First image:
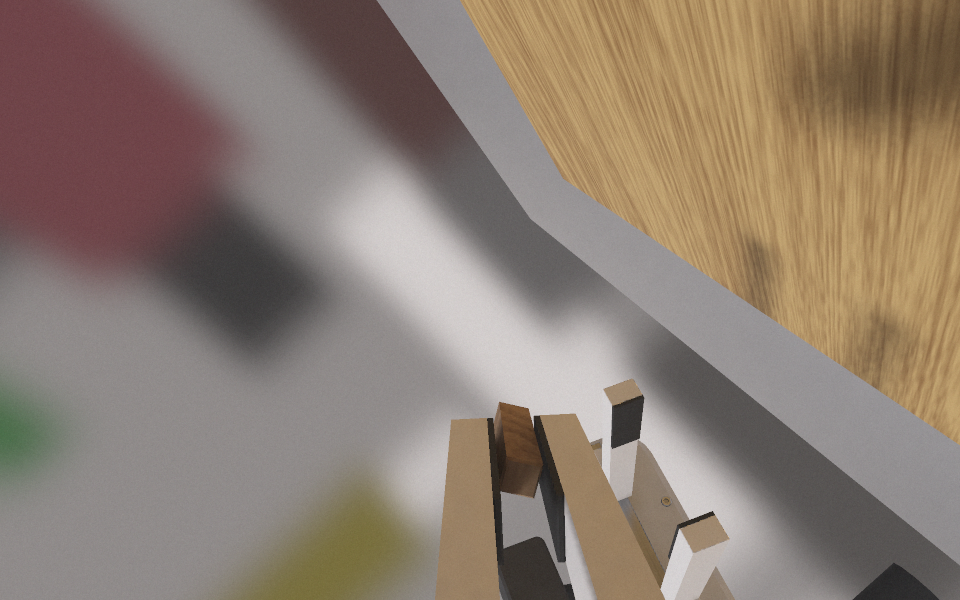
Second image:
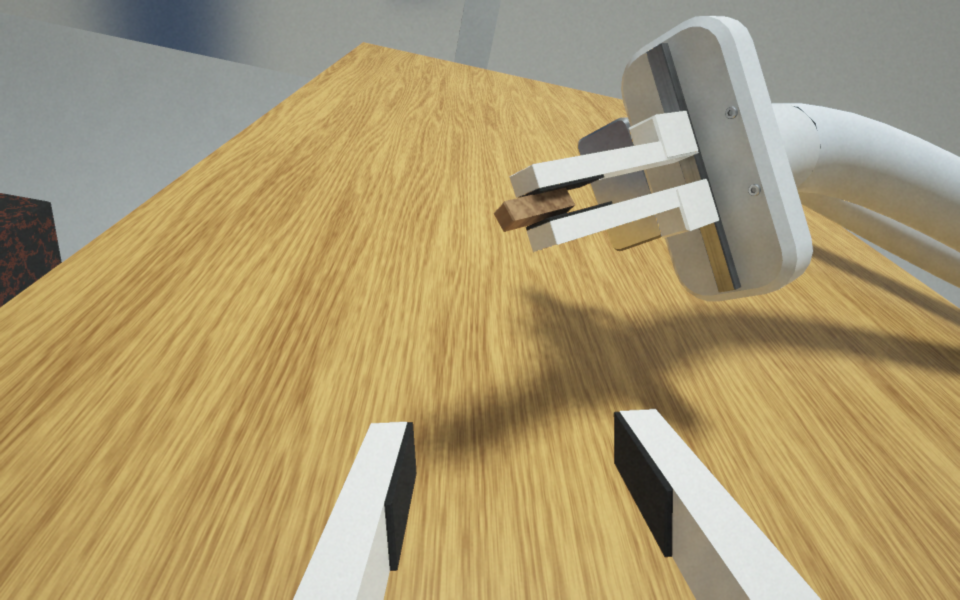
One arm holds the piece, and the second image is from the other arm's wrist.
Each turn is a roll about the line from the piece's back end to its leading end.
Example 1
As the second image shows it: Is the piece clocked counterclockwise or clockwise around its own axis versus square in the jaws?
Counterclockwise
